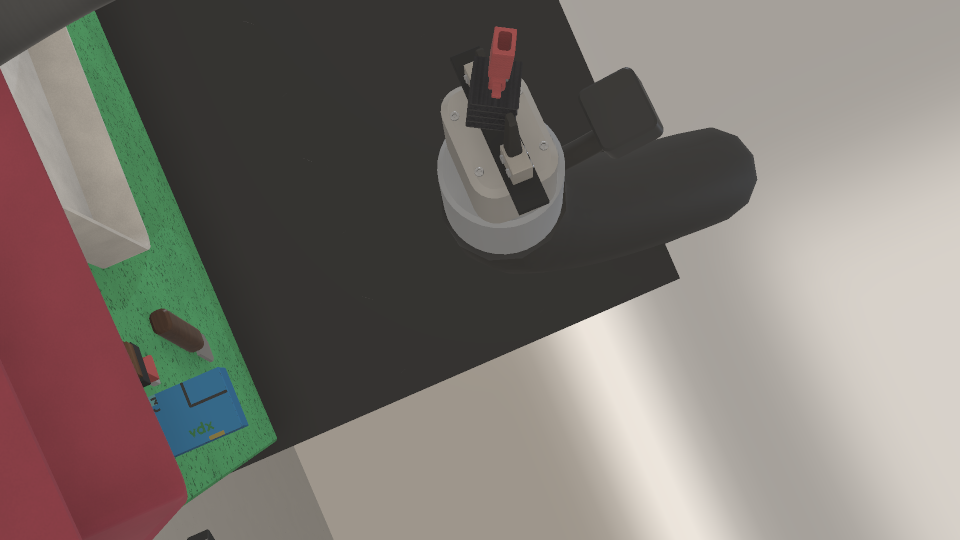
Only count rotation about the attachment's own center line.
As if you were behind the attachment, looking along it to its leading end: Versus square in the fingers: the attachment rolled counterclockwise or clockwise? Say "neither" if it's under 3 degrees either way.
counterclockwise
